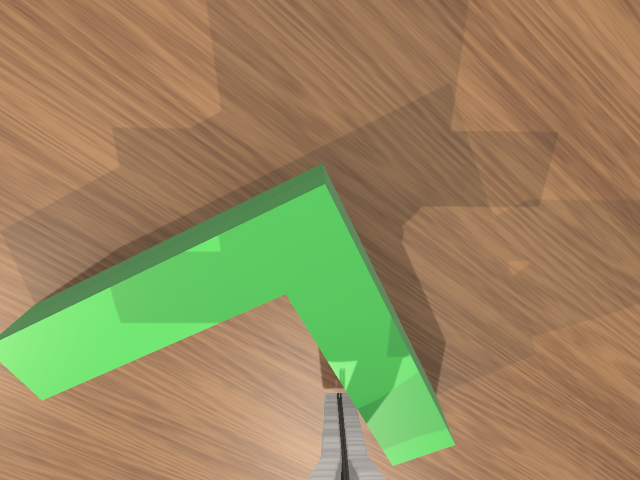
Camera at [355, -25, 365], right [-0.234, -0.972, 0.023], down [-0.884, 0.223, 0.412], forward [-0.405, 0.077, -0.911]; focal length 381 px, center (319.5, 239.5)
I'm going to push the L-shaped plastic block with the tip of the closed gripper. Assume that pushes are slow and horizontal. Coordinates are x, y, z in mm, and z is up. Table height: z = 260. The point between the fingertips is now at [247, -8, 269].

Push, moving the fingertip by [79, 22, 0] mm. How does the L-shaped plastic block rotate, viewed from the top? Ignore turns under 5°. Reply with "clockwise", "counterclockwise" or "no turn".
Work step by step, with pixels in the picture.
The push goes from [338, 411] to [195, 222].
In the picture, it goes mostly up.
The center of mass is at [266, 316]. Projected to the push's height, it's at [267, 312].
The push's line passes through the center of mass.
Pushing up, through the center of mass, slides it with almost no turn.
Answer: no turn
